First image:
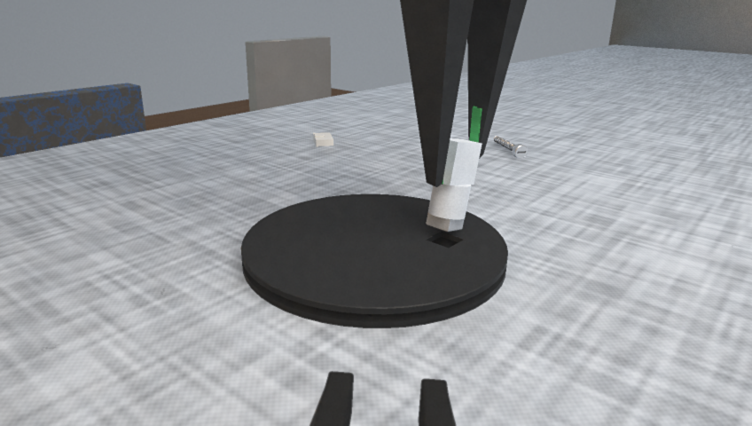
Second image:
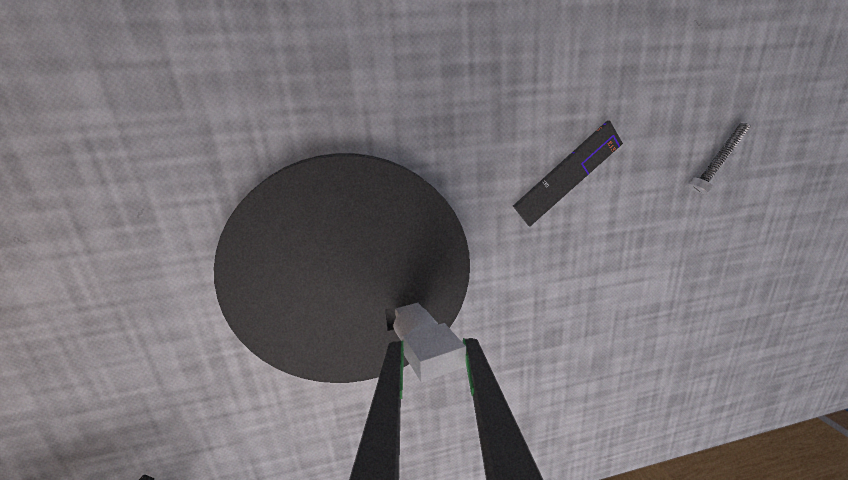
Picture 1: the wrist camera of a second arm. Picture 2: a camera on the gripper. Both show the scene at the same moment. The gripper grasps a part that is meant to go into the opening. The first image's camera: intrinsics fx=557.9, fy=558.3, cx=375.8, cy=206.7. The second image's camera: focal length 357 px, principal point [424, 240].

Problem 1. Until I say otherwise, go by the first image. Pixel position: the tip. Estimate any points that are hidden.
[444, 226]
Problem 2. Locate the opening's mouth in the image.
[444, 239]
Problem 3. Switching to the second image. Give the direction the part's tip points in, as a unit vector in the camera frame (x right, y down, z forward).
[-0.41, -0.31, 0.86]
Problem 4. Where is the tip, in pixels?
[407, 315]
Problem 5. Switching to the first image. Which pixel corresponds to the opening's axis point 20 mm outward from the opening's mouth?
[447, 201]
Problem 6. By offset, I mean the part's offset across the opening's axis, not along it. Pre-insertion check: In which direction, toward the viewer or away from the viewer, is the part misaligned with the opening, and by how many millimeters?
Away from the viewer, 5.5 mm
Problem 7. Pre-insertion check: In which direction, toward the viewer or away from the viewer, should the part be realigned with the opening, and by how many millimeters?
Toward the viewer, 5.5 mm
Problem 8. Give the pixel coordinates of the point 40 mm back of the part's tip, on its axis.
[459, 148]
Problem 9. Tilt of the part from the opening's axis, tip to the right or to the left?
Left
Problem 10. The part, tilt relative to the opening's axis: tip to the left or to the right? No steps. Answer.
Left
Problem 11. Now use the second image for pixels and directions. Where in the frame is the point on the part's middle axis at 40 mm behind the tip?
[439, 358]
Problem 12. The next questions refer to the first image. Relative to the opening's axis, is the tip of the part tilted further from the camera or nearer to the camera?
Nearer
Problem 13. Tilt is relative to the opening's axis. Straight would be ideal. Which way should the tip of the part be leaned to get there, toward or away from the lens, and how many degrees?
Away from the lens, 10°
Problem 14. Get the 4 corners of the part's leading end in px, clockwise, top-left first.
[426, 224], [440, 222], [461, 229], [447, 231]
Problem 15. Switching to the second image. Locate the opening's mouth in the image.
[398, 318]
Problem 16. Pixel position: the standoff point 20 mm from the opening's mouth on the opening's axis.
[404, 339]
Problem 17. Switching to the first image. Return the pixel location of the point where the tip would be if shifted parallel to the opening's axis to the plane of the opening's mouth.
[443, 234]
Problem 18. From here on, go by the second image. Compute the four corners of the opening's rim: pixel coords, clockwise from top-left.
[385, 309], [410, 305], [411, 326], [387, 330]
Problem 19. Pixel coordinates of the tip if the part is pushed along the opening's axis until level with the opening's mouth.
[405, 311]
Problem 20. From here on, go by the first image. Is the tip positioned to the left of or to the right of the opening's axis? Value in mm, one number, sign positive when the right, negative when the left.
-0.8
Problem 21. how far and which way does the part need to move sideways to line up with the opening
0.8 mm right
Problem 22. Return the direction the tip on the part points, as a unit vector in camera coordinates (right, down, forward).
[-0.16, 0.97, 0.21]
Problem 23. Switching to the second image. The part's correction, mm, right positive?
-4.7 mm
